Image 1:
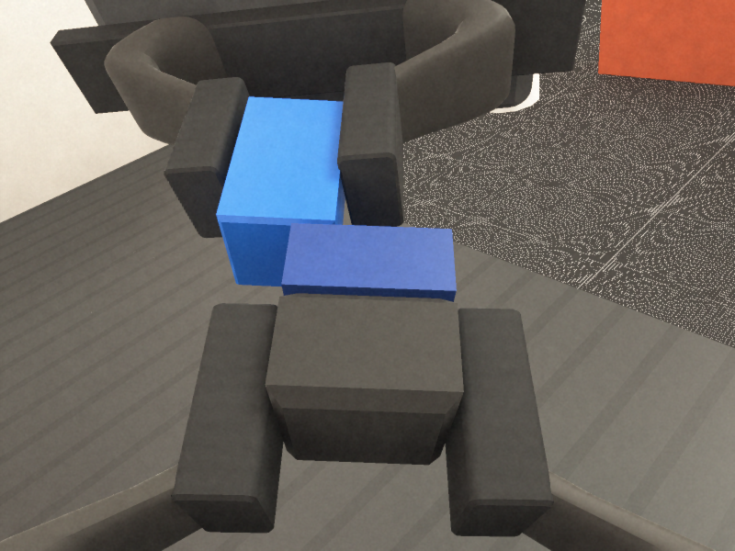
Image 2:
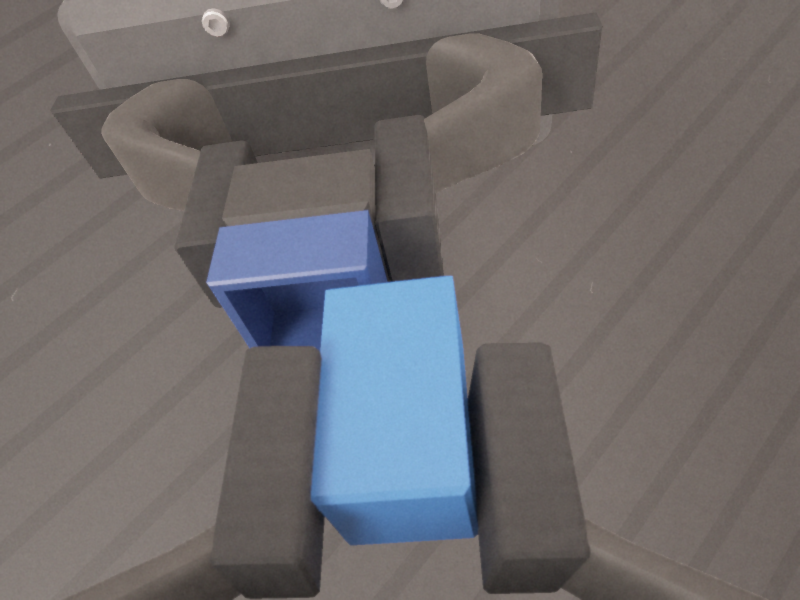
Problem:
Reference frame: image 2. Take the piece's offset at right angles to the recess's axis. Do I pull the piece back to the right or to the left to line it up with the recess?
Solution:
left
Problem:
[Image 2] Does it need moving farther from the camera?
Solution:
Yes.
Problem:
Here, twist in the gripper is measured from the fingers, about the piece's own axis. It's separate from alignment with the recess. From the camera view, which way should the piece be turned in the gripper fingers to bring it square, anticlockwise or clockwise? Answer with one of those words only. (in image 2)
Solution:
clockwise
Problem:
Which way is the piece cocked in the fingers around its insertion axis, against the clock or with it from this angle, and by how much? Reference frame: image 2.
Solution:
Against the clock, 9°
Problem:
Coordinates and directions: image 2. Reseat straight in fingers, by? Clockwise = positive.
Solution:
+9°
